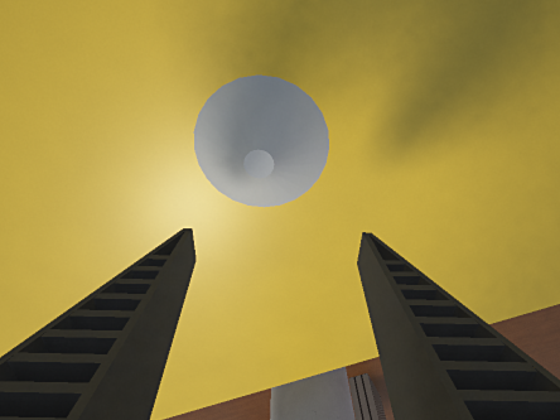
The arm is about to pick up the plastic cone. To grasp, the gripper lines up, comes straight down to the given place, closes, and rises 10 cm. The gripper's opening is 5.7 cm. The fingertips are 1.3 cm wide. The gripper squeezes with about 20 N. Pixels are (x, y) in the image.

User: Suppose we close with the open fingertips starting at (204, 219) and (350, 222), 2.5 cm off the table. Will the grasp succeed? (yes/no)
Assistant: no
